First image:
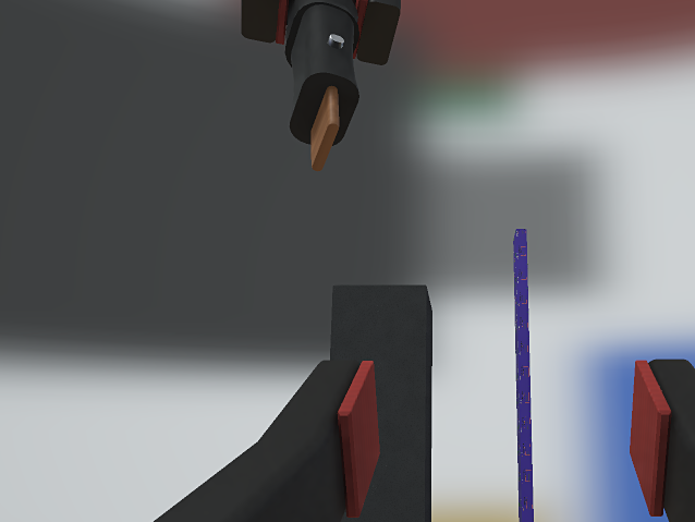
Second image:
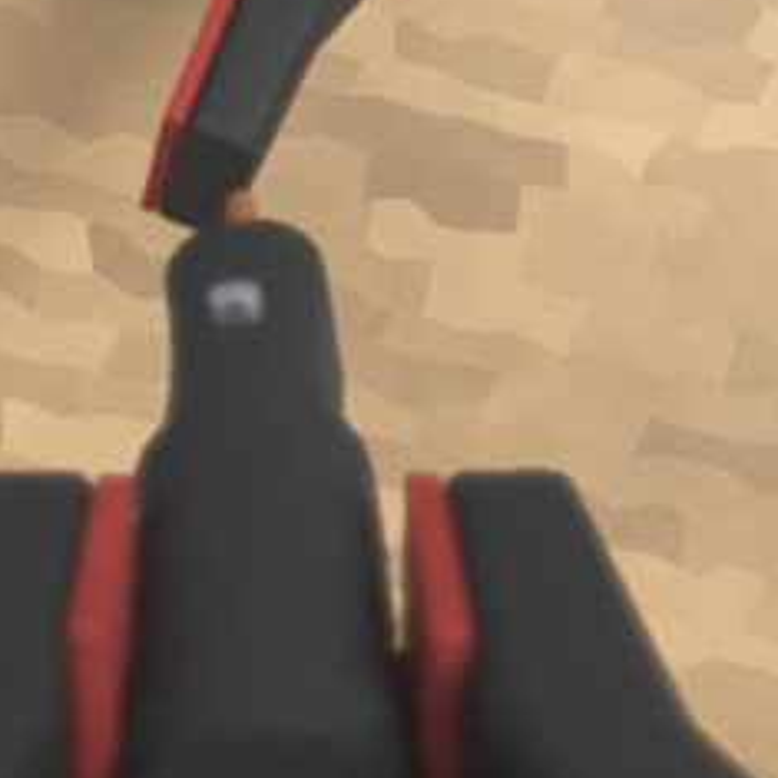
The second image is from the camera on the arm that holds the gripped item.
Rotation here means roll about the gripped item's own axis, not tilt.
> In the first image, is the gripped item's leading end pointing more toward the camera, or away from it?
toward

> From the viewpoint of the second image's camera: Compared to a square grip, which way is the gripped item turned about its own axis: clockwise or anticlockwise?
anticlockwise

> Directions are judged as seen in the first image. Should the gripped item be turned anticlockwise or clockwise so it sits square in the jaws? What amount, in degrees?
9.1° anticlockwise
